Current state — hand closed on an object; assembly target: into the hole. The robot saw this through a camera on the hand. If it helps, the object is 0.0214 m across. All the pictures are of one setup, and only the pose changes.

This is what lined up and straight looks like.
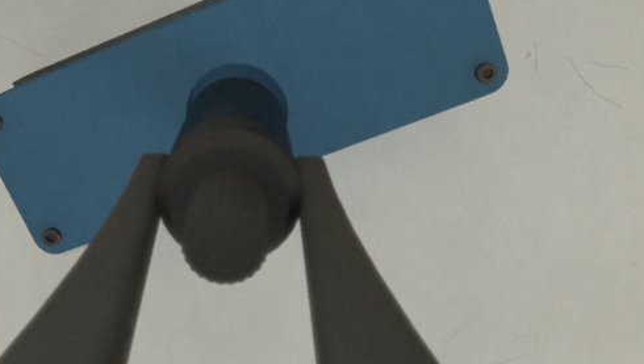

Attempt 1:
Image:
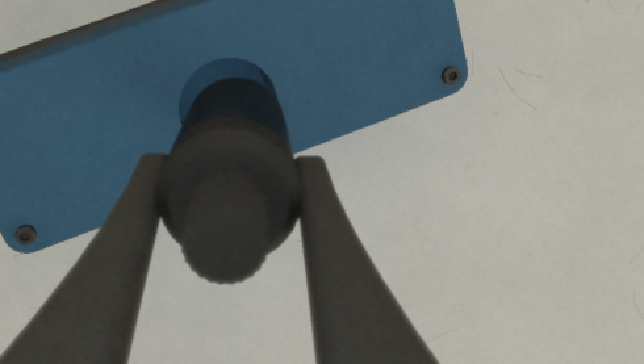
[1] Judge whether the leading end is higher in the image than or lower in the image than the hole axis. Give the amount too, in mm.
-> lower, 1.0 mm
